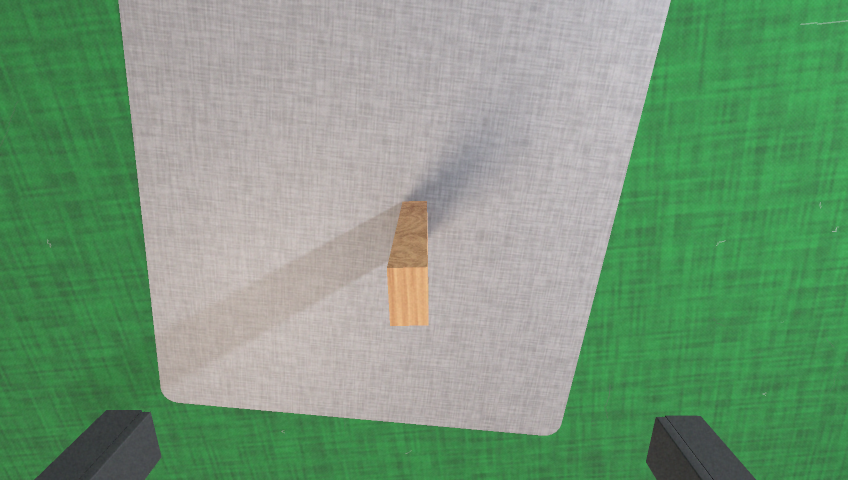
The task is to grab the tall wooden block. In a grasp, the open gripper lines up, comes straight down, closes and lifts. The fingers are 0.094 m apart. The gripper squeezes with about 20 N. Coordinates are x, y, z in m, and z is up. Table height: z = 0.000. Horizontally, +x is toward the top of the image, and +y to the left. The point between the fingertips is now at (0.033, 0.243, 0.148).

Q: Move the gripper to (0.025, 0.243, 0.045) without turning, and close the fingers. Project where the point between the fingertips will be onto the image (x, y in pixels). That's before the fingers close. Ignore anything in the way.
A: (415, 270)

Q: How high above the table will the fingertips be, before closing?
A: 0.045 m

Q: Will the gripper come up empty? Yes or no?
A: No
